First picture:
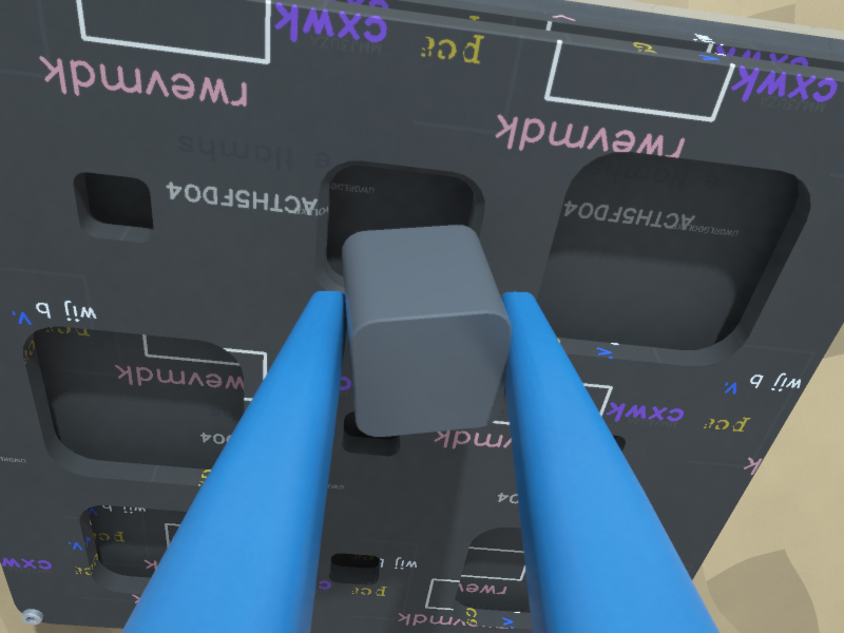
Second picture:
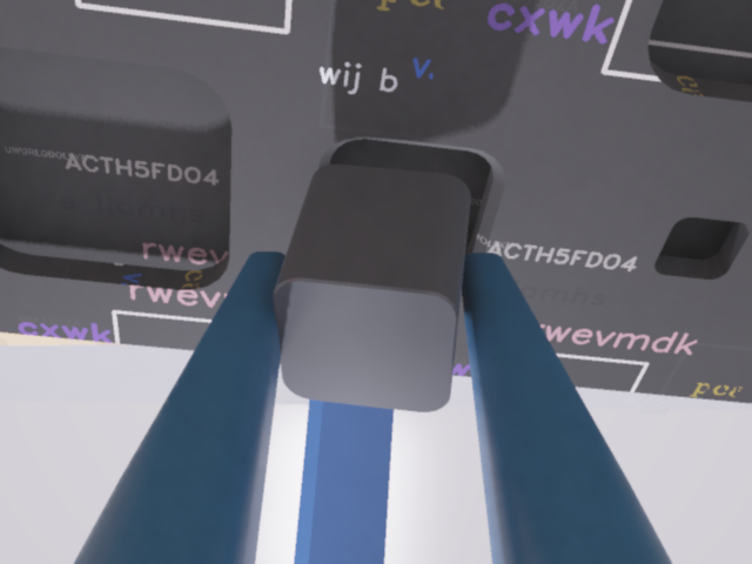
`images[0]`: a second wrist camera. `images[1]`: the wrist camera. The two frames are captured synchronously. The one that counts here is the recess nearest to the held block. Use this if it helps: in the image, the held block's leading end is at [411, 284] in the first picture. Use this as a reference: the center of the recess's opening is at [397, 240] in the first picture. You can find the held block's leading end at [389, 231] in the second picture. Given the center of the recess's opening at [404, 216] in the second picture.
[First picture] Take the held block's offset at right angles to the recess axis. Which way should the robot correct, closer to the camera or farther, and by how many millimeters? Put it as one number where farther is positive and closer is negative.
-4.9 mm

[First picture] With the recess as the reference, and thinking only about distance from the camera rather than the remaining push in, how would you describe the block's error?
Further from the camera than the target

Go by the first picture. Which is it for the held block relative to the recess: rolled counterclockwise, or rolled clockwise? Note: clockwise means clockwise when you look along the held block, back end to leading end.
counterclockwise

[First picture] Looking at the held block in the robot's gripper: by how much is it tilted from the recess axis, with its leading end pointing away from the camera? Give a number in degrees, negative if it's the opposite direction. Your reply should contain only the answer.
-0.3

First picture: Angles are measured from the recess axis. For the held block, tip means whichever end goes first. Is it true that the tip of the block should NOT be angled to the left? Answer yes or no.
yes

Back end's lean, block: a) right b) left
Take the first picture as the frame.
a
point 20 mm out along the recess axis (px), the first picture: [395, 291]
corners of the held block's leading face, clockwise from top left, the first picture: [340, 231], [479, 222], [473, 331], [348, 342]
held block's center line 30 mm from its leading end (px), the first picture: [431, 377]
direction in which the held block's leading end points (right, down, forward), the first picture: [-0.14, -0.60, 0.79]
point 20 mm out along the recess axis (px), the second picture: [405, 287]
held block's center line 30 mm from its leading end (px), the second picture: [364, 350]
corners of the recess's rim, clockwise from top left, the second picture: [332, 141], [501, 160], [466, 282], [317, 266]
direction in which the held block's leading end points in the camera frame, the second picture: [0.14, -0.68, 0.72]
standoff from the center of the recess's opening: 10.3 mm
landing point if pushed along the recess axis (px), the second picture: [389, 196]
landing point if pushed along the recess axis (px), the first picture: [411, 259]
